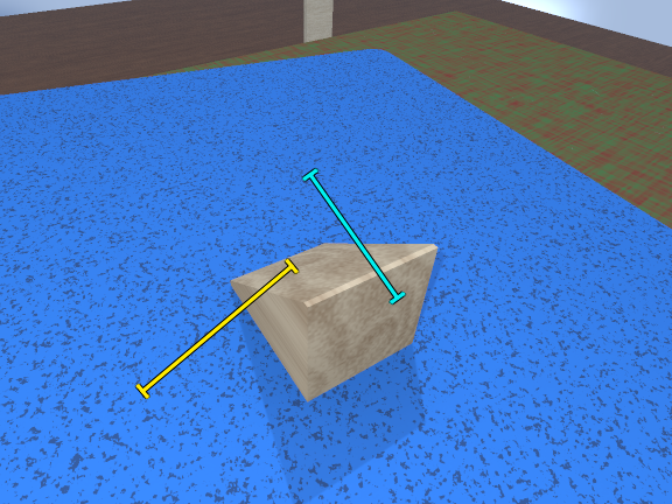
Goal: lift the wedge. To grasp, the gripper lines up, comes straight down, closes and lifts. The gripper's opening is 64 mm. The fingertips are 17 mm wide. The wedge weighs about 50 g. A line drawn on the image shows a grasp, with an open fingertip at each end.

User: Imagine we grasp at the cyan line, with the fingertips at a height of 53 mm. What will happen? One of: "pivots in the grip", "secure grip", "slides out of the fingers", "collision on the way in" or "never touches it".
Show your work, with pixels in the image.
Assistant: Open fingertips: (310, 174) and (397, 297)
Way in: clear.
Between the pads: nothing. They close 3 mm short of it.
Answer: never touches it
